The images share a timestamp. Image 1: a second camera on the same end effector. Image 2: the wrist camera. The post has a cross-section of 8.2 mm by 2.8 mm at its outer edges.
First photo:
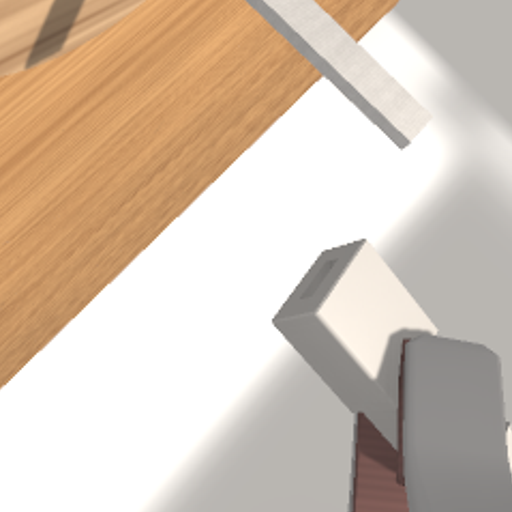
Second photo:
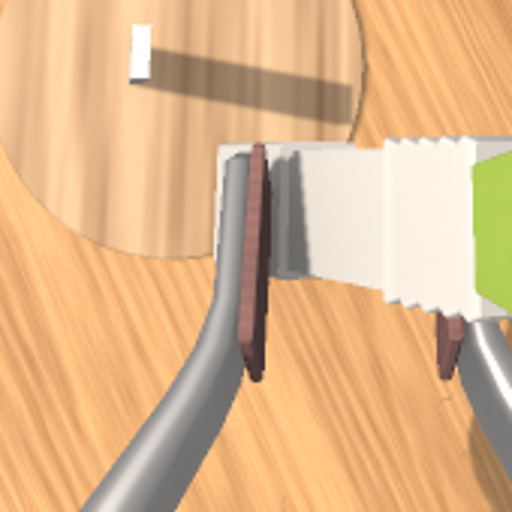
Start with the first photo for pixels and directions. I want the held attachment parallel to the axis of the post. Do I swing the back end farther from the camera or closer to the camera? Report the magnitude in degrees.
closer, 15°
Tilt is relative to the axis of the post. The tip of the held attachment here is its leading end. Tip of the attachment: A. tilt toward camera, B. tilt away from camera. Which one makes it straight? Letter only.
B
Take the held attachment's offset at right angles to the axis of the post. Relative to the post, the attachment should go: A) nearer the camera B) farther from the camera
B
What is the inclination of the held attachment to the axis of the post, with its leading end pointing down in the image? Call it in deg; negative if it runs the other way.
-9
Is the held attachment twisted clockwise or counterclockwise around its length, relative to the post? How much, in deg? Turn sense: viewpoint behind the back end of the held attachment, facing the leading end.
clockwise, 1°
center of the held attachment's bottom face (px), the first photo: (319, 278)
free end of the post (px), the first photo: (418, 133)
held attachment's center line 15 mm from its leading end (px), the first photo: (373, 343)
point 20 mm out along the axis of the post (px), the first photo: (503, 216)
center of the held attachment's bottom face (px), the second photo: (250, 202)
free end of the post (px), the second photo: (141, 51)
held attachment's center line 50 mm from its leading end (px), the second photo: (443, 219)
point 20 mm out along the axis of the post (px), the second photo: (143, 44)
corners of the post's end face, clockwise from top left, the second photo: (133, 24), (151, 25), (148, 79), (130, 78)
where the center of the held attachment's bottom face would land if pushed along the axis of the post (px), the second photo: (247, 200)
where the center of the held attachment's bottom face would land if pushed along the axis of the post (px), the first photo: (299, 260)
